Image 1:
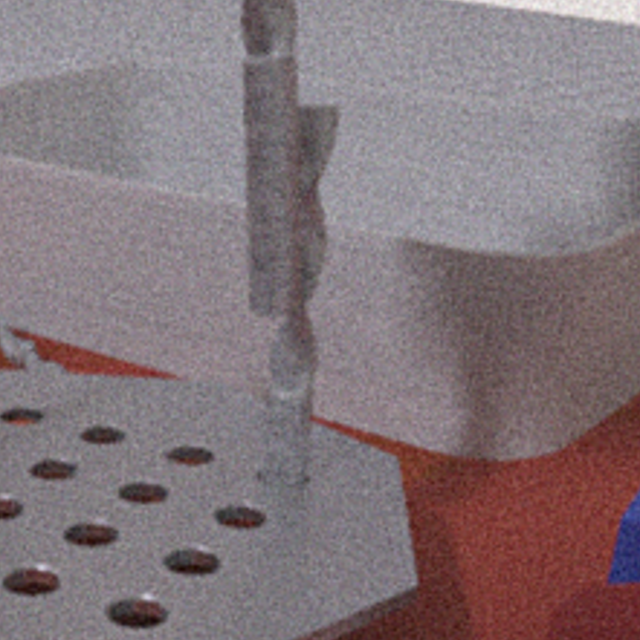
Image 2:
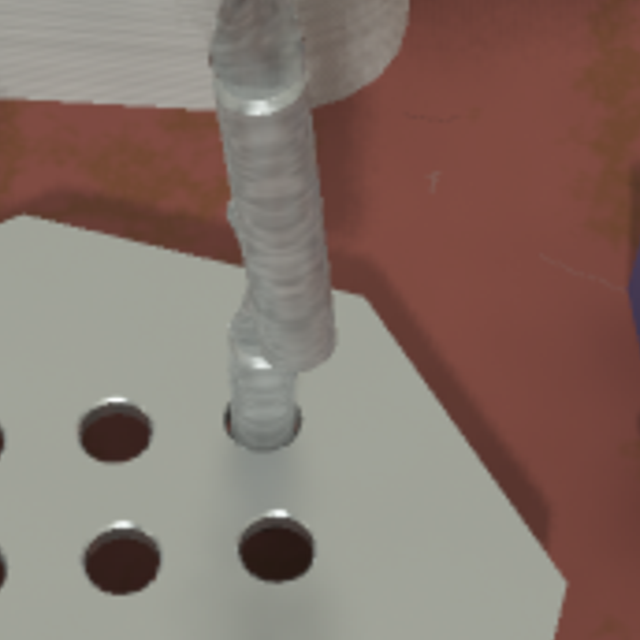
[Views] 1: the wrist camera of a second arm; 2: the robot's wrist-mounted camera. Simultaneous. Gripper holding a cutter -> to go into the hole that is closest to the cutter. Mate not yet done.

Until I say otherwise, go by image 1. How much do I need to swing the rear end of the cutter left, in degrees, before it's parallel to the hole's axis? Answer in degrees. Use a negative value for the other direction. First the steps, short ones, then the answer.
Bottom at (275, 311)
30 mm back along its center line: (270, 106)
If it were straight, that would be at (290, 107)
The difference has a component of 19.9 px left
At about 7.12 px/mm, that's 19.9 / 7.12 = 2.8 mm
Its rear end leans asin(2.8 / 30) = 5° that way, so its bottom points right
Answer: -5
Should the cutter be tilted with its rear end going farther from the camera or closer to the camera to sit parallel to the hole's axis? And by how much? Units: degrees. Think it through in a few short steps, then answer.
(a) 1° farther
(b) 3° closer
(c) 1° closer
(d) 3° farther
Bottom at (275, 311)
30 mm back along its center line: (270, 106)
If it were straight, that would be at (290, 107)
The difference has a component of 2.1 px farther from the camera
At about 1.33 px/mm, that's 2.1 / 1.33 = 1.6 mm
Its rear end leans asin(1.6 / 30) = 3° that way, so its bottom points closer to the camera
Answer: b
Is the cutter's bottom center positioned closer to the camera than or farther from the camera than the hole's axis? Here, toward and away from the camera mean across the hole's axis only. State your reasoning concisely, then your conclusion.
Image 1: bottom at (275, 311), hole at (240, 515)
Image 2: bottom at (298, 345), hole at (276, 546)
Let g be the gap along the axis, d the offset away from image 1's camera, and s the offset to the right in image 1
s ≈ 3.1 mm
In image 1 it looks 31.3 mm out along the axis: 0.89 g + 0.45 d = 31.3
In image 2 it looks 19.9 mm out along the axis: 0.5 g + 0.76 d + 0.41 s = 19.9
Solving: g = 34.1 mm, d = 2.1 mm
Answer: farther
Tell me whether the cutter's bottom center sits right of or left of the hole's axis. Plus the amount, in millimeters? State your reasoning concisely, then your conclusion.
Bottom at (275, 311), hole at (240, 515)
Gap along the axis ≈ 33.9 mm
Pushed straight in, it lands at (260, 511)
Its miss has a component of 19.3 px right
Scale that way ≈ 6.22 px/mm
Offset = 19.3 / 6.22 = 3.1 mm
Answer: right, 3.1 mm
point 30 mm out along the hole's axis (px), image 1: (252, 339)
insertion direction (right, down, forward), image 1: [0.00, 0.88, 0.47]
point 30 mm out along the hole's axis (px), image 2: (279, 395)
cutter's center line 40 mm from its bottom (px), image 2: (254, 45)
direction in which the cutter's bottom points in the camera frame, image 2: [0.13, 0.55, 0.82]
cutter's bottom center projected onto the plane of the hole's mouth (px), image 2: (292, 522)
